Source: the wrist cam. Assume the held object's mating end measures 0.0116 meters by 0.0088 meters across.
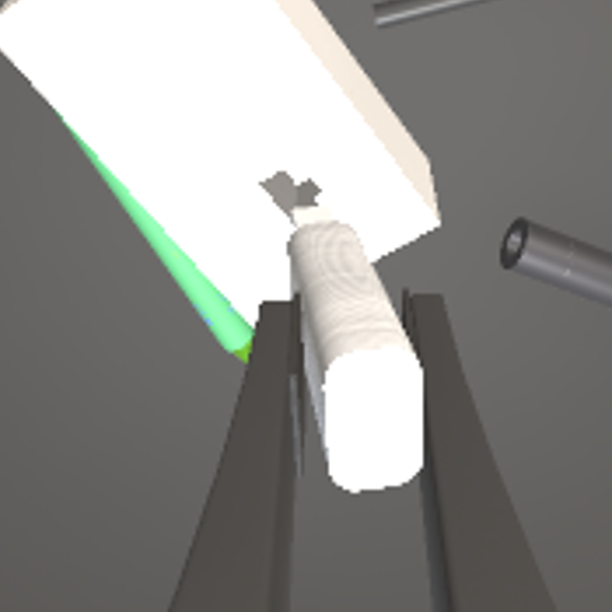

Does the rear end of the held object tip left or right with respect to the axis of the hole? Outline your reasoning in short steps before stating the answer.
Tip at (312, 238)
50 mm back along its center line: (365, 392)
If it were straight, that would be at (303, 476)
The difference has a component of 56.3 px right
At about 8.14 px/mm, that's 56.3 / 8.14 = 6.9 mm
Its rear end leans asin(6.9 / 50) = 8° that way, so its tip points left
Final answer: right

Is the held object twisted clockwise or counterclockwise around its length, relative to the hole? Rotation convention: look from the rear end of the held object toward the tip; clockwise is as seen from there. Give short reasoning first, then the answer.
Across its tip, its midline runs from (287, 240) to (336, 235)
Matched to the hole, that would run from (291, 252) to (332, 223)
So it's rolled about 32° clockwise
Final answer: clockwise

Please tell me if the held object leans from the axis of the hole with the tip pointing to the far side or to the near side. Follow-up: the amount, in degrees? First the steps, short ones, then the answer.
If it were straight, the held object would be seen about 36° from end-on
It's seen about 23° from end-on
Its rear end leans 36 - 23 = 13° to the near side, so its tip points to the far side
Final answer: far side, 13°

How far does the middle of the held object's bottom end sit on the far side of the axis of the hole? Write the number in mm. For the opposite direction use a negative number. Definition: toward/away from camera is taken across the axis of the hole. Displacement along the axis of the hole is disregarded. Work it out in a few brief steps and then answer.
Tip at (312, 238), hole at (291, 196)
Gap along the axis ≈ 9.9 mm
Pushed straight in, it lands at (313, 206)
Its miss has a component of 8.4 px to the far side
Scale that way ≈ 4.57 px/mm
Offset = 8.4 / 4.57 = 1.8 mm
Final answer: 1.8
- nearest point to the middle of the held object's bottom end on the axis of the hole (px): (288, 228)
